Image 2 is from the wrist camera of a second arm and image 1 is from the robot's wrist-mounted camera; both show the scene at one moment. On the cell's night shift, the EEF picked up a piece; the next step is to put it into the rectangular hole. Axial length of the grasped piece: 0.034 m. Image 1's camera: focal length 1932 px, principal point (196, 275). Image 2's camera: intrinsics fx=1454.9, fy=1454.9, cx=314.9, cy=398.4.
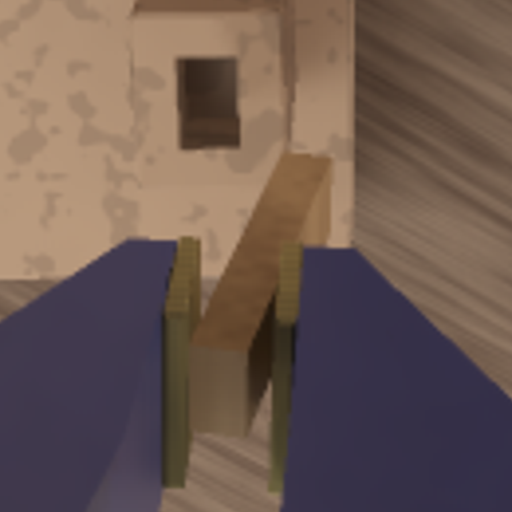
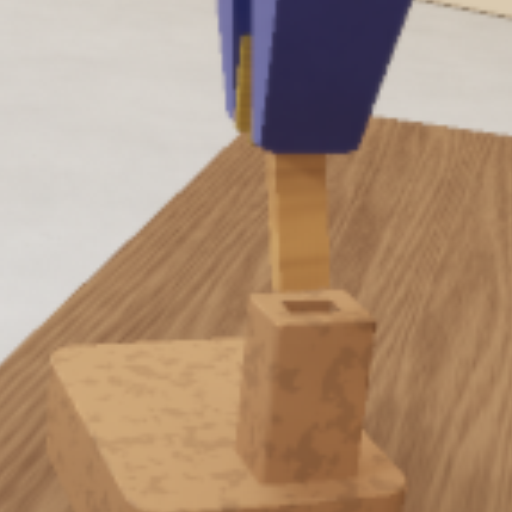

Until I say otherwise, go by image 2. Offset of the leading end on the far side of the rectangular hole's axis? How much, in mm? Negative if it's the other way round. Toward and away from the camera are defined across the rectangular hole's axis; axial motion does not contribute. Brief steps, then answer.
Image 2: leading end at (301, 287), rectangular hole at (312, 306)
Image 1: leading end at (306, 193), rectangular hole at (208, 103)
Let g be the gap along the axis, d the offset away from image 2's camera, and s the offset to the right in image 2
s ≈ -2.1 mm
In image 2 it looks 2.7 mm out along the axis: 0.94 g + 0.34 d = 2.7
In image 1 it looks 10.6 mm across the axis (right is positive): -0.99 d + 0.16 s = 10.6
Solving: g = 6.9 mm, d = -11.0 mm
So: -11.0

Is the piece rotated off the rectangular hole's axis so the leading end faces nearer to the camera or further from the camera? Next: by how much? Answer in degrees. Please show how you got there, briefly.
If it were straight, the piece would be seen about 71° from end-on
It's seen about 78° from end-on
Its rear end leans 78 - 71 = 7° further from the camera, so its leading end points nearer to the camera
So: 7° nearer

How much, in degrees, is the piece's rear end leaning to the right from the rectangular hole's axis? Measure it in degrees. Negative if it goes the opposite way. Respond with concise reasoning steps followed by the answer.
Leading end at (301, 287)
10 mm back along its center line: (298, 224)
If it were straight, that would be at (307, 226)
The difference has a component of 9.4 px to the left
At about 6.49 px/mm, that's 9.4 / 6.49 = 1.4 mm
Its rear end leans asin(1.4 / 10) = 8° that way, so its leading end points to the right
So: -8

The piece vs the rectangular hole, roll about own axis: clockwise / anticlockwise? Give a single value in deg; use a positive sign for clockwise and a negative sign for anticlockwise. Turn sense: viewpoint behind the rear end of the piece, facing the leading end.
3

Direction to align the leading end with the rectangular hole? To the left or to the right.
Right

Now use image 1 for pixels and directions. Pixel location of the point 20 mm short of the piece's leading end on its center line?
(258, 301)

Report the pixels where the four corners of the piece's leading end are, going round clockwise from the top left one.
(282, 151), (332, 156), (330, 234), (280, 228)

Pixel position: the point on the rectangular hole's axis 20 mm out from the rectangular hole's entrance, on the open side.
(190, 183)

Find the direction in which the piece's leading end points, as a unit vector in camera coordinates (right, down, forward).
[0.25, -0.49, 0.84]

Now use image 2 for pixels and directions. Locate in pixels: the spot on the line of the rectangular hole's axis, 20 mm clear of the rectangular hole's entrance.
(325, 189)

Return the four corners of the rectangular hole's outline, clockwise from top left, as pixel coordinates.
(280, 301), (331, 299), (344, 311), (292, 313)

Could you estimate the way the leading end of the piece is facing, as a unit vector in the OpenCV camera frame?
[0.04, 0.96, 0.28]

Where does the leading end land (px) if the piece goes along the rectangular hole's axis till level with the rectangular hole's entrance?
(296, 328)

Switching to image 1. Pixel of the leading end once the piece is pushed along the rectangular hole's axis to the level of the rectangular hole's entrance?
(308, 165)

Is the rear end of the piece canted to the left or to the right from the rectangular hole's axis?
Left

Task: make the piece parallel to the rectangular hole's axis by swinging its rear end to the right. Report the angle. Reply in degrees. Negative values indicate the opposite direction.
9
